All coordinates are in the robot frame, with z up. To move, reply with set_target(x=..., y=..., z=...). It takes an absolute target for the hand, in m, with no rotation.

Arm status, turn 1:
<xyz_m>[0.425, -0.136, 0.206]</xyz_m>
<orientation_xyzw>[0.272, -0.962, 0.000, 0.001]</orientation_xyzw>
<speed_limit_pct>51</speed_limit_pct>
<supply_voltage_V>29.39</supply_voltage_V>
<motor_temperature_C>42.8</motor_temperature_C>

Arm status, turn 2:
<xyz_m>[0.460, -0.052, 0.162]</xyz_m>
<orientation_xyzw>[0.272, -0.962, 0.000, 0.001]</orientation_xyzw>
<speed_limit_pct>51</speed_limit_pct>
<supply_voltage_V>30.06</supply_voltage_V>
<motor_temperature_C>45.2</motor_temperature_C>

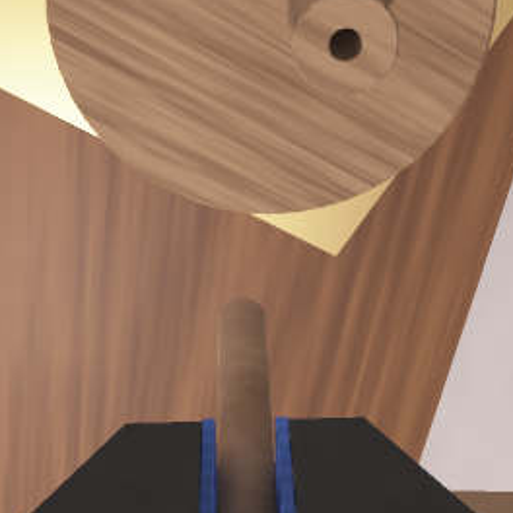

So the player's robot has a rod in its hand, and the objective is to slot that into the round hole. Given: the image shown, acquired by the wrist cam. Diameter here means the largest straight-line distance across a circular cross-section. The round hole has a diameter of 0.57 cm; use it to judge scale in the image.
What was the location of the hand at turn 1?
[0.425, -0.136, 0.206]

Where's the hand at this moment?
[0.460, -0.052, 0.162]

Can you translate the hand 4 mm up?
set_target(x=0.460, y=-0.052, z=0.166)
